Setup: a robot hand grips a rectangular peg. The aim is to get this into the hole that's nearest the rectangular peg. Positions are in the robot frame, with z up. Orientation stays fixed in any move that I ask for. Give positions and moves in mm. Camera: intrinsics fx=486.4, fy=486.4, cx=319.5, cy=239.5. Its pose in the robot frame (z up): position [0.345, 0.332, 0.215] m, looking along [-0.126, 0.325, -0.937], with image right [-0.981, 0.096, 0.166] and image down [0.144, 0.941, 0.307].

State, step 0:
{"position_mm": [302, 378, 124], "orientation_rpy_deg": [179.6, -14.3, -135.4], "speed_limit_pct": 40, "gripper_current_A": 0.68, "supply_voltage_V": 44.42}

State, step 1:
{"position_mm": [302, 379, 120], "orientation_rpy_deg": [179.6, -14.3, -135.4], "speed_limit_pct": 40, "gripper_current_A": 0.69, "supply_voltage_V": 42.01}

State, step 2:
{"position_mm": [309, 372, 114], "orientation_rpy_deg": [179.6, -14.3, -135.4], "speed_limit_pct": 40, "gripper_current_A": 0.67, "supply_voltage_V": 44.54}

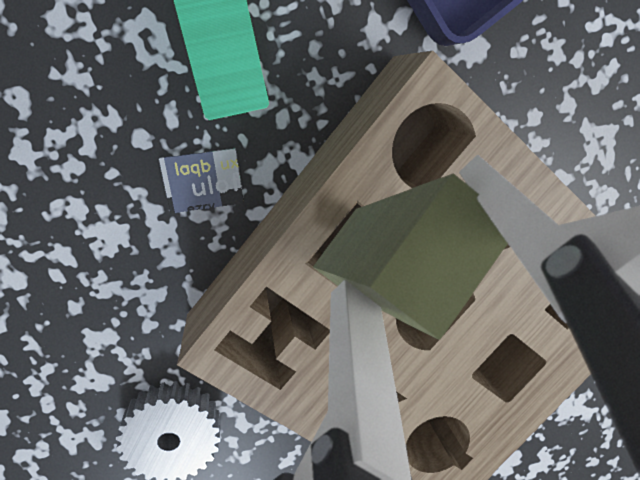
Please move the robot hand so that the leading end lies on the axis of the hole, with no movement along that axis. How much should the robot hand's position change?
[-1, 1, 0]

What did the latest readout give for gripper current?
0.67 A
